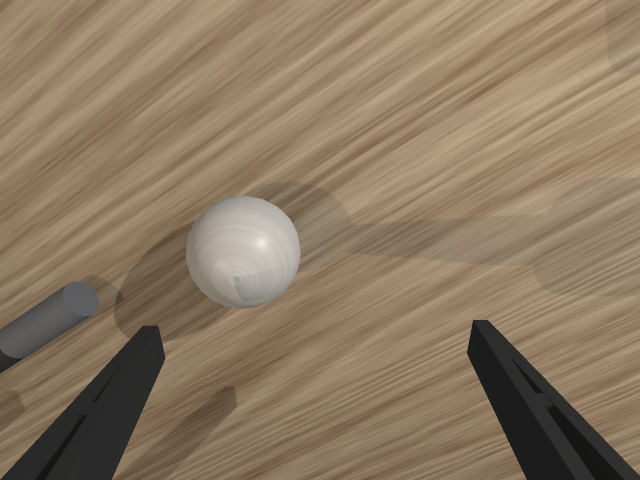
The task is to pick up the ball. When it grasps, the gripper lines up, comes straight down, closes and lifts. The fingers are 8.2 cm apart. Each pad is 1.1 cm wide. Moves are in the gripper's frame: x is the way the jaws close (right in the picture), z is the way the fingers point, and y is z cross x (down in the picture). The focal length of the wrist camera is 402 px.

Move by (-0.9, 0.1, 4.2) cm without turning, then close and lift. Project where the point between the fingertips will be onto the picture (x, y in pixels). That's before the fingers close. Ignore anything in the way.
(289, 267)

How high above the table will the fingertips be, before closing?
2.4 cm

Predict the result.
It's held firmly, and lifts cleanly.

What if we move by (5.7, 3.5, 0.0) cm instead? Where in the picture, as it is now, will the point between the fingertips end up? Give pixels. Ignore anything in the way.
(505, 429)

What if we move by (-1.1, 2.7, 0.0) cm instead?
(279, 412)

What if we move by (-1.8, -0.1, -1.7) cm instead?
(237, 383)

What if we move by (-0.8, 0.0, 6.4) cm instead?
(295, 238)

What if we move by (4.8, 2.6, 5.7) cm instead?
(428, 299)

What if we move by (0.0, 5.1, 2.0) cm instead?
(317, 415)

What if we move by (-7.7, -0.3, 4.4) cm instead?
(100, 257)
